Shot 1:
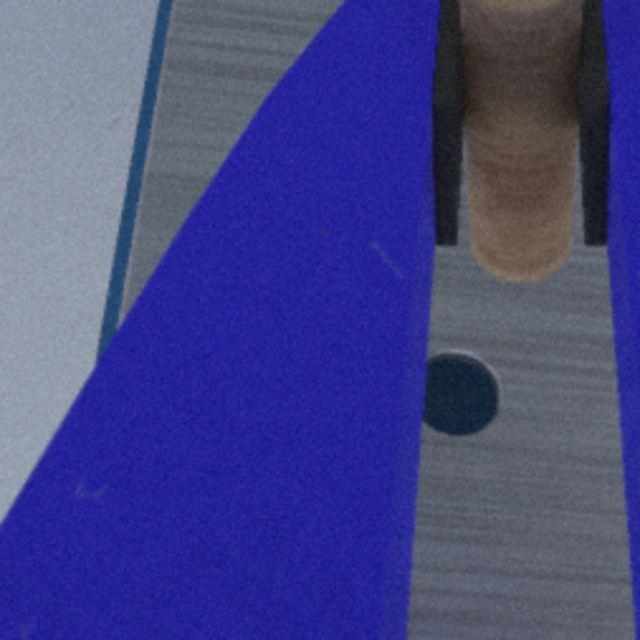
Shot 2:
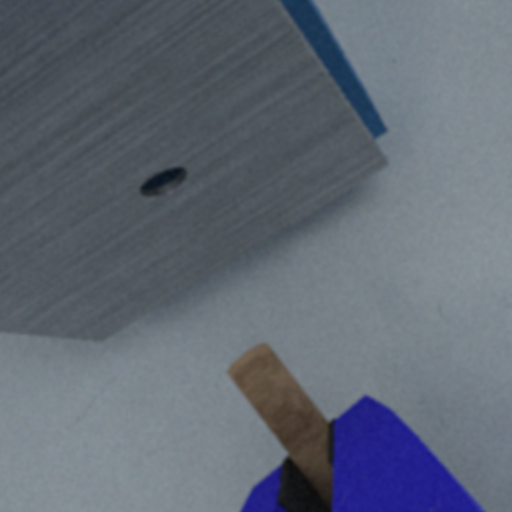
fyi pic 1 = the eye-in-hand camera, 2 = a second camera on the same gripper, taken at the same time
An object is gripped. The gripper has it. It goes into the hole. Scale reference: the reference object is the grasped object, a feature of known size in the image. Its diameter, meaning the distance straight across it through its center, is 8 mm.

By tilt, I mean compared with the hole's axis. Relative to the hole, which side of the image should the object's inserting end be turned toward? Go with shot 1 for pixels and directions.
Left

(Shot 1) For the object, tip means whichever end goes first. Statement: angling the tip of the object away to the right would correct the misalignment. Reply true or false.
false

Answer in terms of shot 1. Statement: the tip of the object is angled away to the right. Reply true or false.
true

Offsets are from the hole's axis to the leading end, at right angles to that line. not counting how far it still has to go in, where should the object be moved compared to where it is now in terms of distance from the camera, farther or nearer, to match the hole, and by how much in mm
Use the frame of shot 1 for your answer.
farther, 3.1 mm

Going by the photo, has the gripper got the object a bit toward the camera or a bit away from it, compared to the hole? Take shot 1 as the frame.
A bit toward the camera, 3.1 mm.

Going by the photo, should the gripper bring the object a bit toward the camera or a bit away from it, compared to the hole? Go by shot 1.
A bit away from the camera, 3.1 mm.

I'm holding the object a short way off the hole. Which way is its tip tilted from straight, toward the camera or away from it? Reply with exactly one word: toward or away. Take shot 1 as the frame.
away
